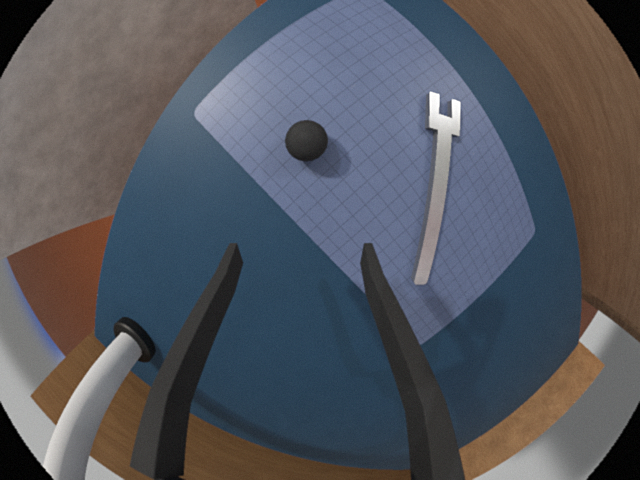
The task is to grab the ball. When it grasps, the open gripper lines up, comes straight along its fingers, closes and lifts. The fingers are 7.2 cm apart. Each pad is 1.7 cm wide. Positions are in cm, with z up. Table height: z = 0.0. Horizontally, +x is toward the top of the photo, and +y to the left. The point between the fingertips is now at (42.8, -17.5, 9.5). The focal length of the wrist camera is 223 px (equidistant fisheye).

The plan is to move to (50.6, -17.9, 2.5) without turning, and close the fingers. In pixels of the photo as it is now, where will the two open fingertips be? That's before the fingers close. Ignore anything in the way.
(267, 138) and (352, 137)

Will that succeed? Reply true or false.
true
